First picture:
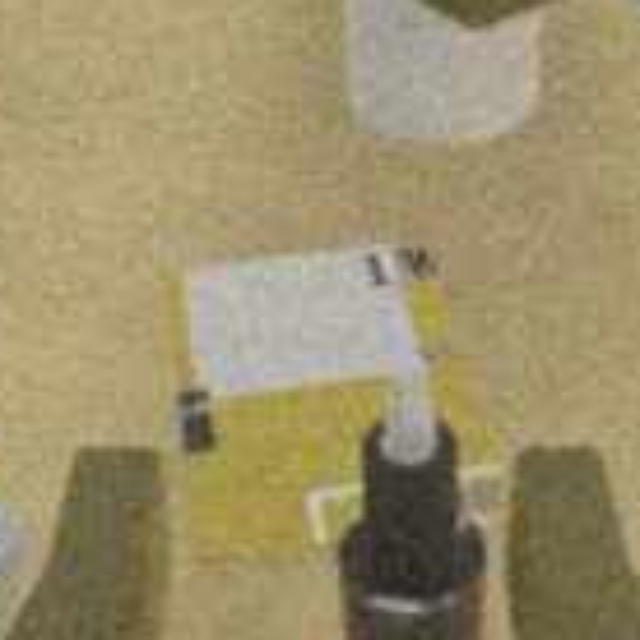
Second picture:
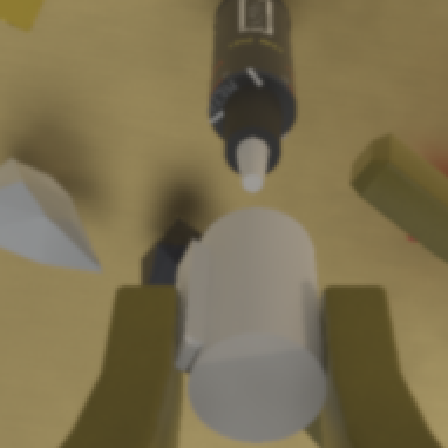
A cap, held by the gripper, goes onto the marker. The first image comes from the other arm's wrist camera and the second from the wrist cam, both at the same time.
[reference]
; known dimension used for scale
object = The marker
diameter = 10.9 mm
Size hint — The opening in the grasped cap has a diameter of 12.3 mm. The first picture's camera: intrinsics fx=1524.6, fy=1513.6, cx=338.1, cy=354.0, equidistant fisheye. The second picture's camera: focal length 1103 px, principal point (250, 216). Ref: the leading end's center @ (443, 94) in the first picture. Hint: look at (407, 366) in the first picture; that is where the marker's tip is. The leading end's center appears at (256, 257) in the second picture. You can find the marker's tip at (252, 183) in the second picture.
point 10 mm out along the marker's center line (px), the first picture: (405, 286)
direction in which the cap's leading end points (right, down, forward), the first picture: [0.05, 0.75, 0.66]
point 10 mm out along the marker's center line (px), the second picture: (252, 213)
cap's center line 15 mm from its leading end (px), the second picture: (256, 321)
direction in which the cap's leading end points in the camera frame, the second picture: [0.00, -0.50, 0.86]
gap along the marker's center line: 29.3 mm
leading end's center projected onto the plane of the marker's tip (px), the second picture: (255, 159)
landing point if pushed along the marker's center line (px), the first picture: (444, 349)

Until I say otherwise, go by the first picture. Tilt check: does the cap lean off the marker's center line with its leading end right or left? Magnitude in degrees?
0°

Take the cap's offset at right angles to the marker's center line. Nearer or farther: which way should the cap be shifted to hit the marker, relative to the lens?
Nearer

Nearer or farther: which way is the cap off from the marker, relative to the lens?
Farther

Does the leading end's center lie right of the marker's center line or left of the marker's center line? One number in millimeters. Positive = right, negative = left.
3.6

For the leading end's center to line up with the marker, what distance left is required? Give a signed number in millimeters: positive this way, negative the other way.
3.6
